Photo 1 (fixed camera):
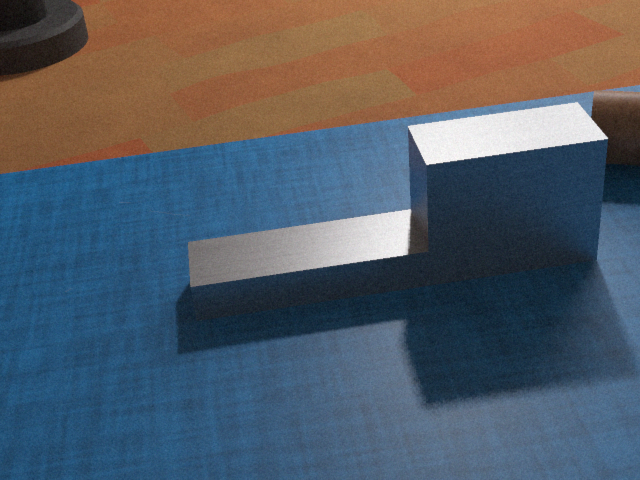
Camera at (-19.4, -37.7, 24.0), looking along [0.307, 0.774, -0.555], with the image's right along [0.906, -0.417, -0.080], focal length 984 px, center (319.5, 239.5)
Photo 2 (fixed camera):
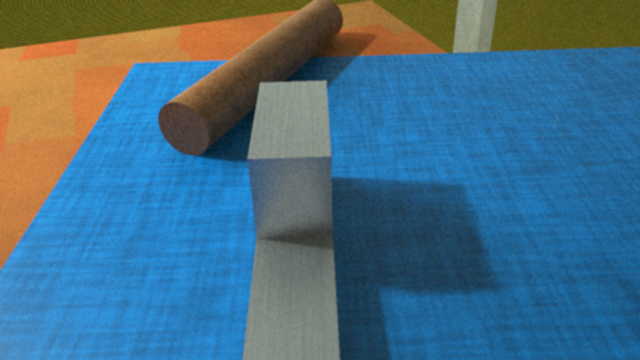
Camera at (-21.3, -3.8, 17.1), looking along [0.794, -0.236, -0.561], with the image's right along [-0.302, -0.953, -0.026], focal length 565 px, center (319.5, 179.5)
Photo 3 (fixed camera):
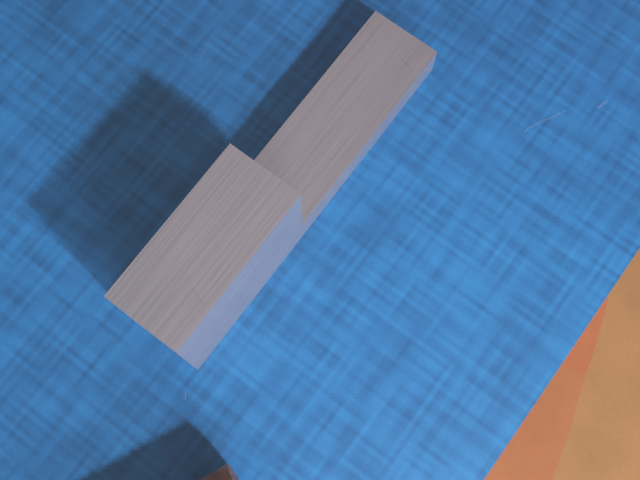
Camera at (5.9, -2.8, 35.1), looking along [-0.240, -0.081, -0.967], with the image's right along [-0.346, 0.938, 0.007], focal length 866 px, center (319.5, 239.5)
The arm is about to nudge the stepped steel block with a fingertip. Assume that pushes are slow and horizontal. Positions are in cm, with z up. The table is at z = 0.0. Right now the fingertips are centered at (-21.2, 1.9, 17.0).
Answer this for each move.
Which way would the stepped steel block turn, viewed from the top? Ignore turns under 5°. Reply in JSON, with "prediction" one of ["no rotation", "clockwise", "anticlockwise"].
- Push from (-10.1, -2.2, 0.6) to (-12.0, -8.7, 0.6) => {"prediction": "anticlockwise"}
